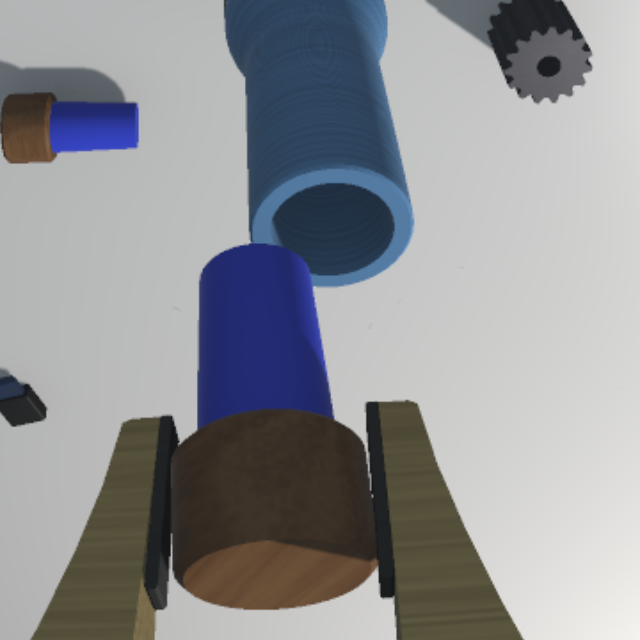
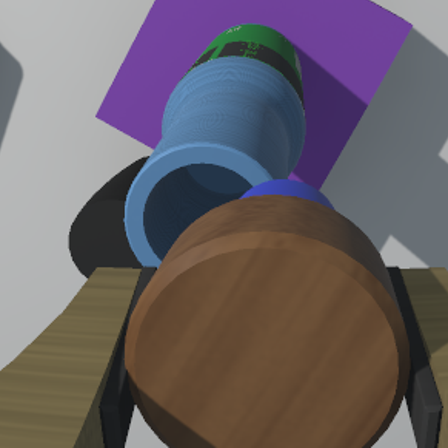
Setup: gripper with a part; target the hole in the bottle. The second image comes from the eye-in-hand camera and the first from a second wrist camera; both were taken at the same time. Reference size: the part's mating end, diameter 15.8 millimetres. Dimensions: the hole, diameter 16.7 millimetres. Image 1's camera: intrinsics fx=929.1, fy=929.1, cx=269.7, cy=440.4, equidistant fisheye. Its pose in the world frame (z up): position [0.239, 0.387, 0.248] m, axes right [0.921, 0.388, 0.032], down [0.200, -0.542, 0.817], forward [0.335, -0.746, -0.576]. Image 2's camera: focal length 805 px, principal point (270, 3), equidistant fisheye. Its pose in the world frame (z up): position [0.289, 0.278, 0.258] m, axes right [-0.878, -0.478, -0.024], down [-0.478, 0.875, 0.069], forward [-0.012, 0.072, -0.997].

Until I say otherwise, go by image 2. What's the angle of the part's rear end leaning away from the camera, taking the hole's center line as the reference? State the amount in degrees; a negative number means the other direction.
-5
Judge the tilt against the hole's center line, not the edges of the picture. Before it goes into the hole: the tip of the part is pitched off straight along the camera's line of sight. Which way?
Away from the lens
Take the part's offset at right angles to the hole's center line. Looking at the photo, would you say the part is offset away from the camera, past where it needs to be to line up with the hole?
No
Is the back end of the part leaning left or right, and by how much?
Left, 2°
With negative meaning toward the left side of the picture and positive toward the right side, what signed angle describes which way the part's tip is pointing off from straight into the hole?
+2°
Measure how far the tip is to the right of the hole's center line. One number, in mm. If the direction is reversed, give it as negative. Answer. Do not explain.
+10.2
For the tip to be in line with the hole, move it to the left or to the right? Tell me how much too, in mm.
left, 10.2 mm
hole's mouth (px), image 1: (332, 231)
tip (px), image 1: (255, 280)
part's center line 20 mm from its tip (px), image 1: (264, 412)
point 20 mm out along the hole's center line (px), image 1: (345, 344)
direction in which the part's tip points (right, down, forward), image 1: [-0.07, -0.86, 0.50]
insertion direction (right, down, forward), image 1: [-0.03, -0.82, 0.58]
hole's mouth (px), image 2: (204, 223)
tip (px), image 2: (283, 235)
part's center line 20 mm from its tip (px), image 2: (276, 286)
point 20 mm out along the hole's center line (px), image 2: (186, 283)
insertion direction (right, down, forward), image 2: [0.02, -0.07, 1.00]
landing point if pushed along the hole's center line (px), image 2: (283, 216)
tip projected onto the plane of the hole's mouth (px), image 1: (254, 244)
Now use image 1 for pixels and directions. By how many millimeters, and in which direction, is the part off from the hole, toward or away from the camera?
1.3 mm away from the camera
